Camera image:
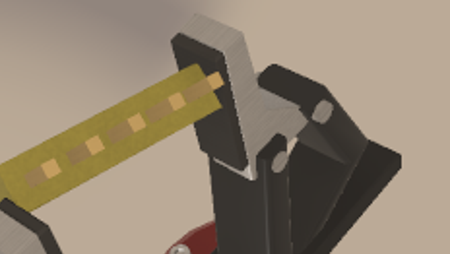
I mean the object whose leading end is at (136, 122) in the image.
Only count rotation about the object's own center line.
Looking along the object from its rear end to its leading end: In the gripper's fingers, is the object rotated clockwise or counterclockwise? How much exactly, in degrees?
Counterclockwise, 15°
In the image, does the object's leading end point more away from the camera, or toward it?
Toward
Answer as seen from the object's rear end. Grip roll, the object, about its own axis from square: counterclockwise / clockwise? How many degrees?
Counterclockwise, 15°
